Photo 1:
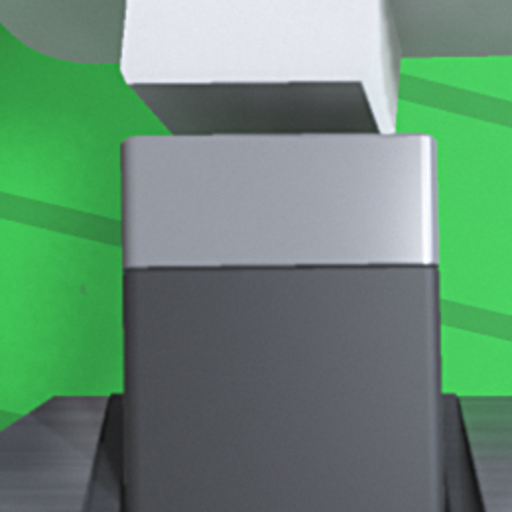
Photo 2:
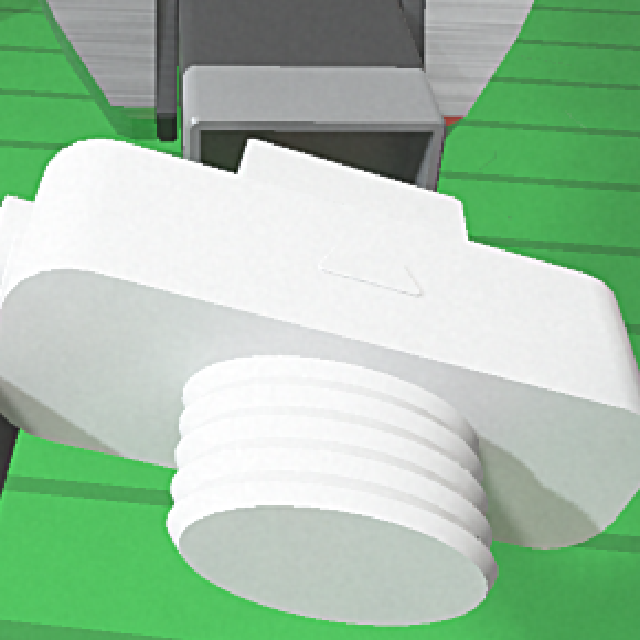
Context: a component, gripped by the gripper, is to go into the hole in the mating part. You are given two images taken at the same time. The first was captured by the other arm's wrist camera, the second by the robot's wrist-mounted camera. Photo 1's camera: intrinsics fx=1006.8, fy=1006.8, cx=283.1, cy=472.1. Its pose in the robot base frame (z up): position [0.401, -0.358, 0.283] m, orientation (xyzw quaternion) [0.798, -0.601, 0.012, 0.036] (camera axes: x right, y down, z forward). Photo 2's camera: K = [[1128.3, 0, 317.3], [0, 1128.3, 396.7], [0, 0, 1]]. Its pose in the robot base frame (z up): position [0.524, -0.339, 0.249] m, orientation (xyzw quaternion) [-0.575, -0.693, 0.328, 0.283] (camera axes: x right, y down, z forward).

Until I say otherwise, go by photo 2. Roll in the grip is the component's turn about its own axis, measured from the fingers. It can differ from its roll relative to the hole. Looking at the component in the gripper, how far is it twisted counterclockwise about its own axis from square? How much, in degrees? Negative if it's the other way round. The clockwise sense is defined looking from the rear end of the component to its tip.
-20

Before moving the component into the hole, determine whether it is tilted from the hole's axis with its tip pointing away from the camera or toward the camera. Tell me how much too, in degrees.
1° away

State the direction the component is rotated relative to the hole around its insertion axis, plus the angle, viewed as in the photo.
clockwise, 15°

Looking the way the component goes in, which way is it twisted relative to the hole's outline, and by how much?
Clockwise, 15°

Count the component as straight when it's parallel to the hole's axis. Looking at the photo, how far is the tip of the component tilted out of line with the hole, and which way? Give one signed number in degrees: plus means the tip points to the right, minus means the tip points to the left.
6°

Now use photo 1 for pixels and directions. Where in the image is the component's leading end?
(263,118)

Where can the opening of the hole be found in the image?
(277,174)

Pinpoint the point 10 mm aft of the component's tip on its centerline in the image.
(274,7)

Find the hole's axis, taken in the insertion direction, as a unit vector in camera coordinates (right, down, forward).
[0.02, 1.00, -0.03]

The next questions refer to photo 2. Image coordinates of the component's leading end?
(330,230)

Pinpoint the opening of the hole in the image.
(312,206)

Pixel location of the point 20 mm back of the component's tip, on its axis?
(332,365)

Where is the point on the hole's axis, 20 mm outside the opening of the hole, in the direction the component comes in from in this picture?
(337,331)

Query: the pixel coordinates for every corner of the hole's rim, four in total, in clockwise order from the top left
(199,130), (434,131), (412,273), (200,276)

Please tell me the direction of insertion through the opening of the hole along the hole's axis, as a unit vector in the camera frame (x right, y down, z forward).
[-0.11, -0.68, 0.73]

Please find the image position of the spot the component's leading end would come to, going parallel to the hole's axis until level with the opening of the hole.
(324,202)

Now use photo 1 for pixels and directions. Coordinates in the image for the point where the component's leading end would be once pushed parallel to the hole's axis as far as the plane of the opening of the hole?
(264,172)

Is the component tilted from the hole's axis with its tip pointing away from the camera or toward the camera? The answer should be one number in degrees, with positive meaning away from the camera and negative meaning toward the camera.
0
